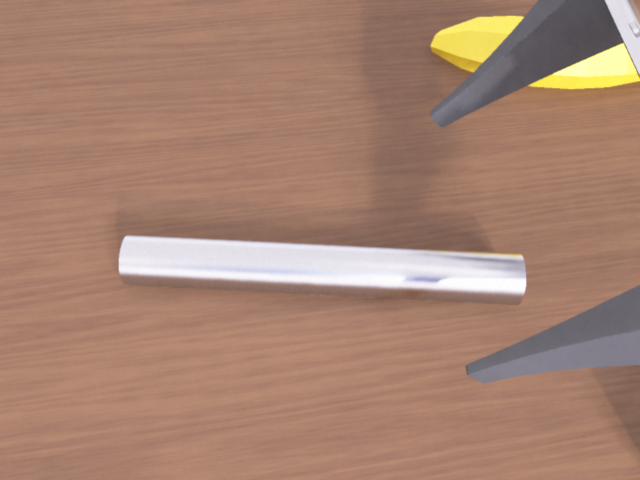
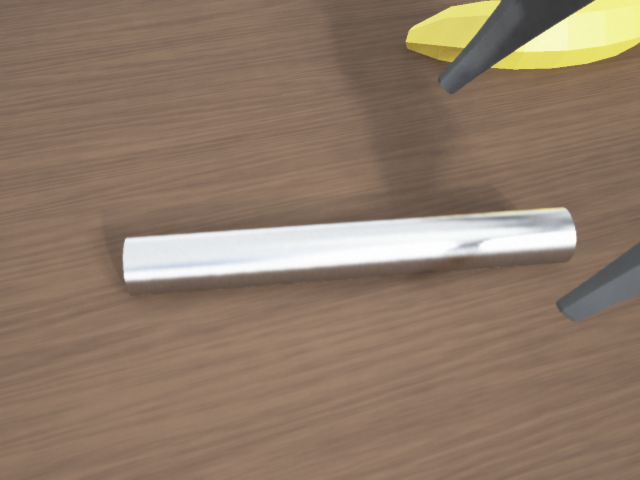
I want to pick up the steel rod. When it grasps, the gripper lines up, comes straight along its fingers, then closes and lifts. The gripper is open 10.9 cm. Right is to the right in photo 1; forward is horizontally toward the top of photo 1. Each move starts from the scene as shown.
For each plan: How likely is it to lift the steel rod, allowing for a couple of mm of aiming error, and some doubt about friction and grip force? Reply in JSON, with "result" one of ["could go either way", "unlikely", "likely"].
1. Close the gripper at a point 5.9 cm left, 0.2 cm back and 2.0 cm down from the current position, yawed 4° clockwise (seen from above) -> {"result": "could go either way"}
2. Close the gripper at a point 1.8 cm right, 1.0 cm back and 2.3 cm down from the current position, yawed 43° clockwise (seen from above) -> {"result": "unlikely"}
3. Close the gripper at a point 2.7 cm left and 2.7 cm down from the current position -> {"result": "likely"}
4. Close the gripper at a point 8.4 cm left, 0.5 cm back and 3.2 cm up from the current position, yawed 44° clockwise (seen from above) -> {"result": "unlikely"}
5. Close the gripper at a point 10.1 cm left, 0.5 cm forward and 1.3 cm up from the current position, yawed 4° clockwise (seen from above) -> {"result": "unlikely"}
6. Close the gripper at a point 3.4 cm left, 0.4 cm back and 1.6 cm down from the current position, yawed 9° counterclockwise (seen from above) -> {"result": "unlikely"}
